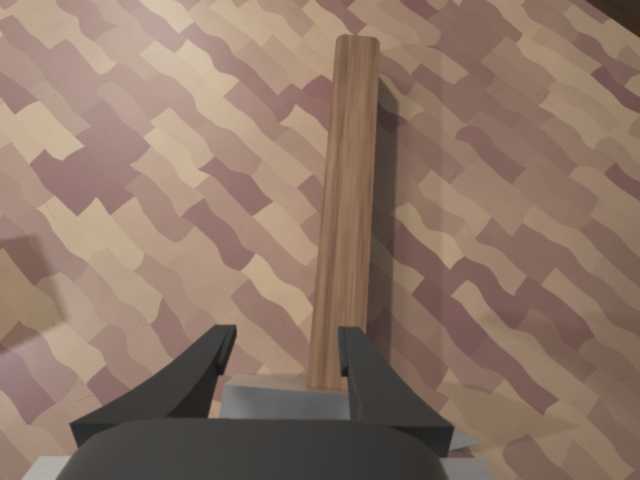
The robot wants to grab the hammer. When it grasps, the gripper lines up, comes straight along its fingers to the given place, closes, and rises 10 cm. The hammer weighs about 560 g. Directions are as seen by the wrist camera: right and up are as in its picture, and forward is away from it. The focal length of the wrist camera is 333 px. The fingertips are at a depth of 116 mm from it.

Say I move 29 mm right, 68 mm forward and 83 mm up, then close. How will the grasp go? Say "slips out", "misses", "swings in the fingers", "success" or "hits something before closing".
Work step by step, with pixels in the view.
Open fingertips: (321, 146) and (384, 148)
Their height above the table: 9 mm
Way in: clear.
The fingers overlap it by 16 mm from their tips.
Width at the pads: 25 mm
Once gripped, the pads press on it about 5° from head-on.
Weight: about 560 g
Center of mass: (325, 392)
That's more twist than the pads can resist.
Answer: swings in the fingers

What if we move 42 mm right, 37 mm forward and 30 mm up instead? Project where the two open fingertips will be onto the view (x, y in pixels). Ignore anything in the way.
(349, 243) and (424, 244)

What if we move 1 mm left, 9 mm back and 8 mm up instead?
(228, 311) and (337, 312)
